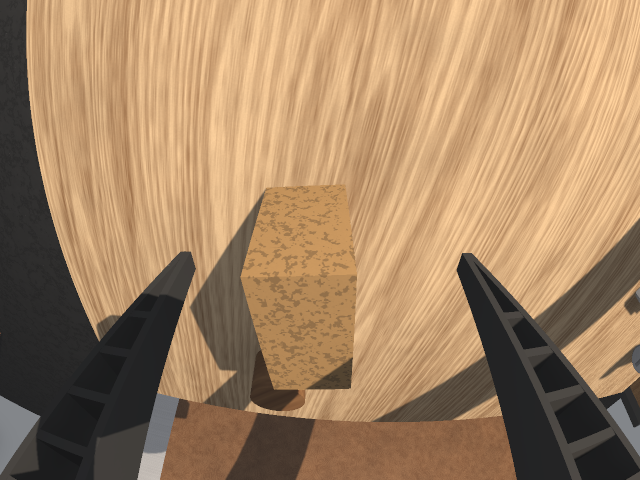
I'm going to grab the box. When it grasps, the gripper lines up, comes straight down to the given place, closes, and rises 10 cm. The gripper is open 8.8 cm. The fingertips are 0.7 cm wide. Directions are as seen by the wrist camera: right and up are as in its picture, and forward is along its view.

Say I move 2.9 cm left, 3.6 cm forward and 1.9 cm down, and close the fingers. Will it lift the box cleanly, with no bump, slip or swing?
Yes

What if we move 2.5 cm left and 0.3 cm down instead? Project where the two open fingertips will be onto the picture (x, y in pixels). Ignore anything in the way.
(130, 266) and (386, 271)

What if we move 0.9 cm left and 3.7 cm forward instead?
(204, 255) and (405, 256)

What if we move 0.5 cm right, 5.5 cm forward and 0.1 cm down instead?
(245, 256) and (424, 257)

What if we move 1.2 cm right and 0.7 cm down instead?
(227, 281) and (488, 280)

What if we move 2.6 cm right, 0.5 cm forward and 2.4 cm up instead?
(272, 186) and (512, 194)

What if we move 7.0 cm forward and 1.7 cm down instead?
(241, 283) and (405, 284)

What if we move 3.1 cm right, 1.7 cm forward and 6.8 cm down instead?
(293, 422) and (492, 408)
